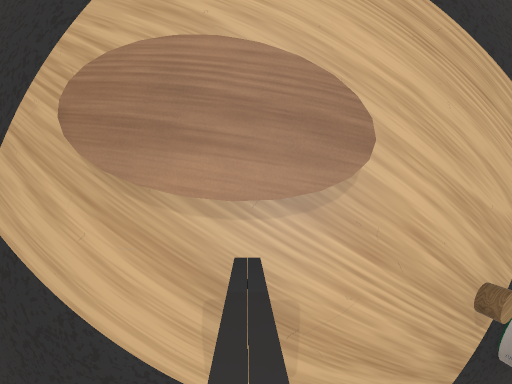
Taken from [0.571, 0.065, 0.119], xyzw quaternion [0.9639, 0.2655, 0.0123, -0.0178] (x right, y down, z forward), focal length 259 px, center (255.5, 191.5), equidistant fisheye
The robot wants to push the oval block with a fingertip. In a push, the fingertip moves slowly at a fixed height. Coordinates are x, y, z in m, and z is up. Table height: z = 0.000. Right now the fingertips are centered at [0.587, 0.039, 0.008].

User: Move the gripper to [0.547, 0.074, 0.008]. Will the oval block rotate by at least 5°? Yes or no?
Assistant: No

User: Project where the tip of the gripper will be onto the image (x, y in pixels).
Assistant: [211, 151]

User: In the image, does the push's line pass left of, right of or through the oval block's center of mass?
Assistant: Through it
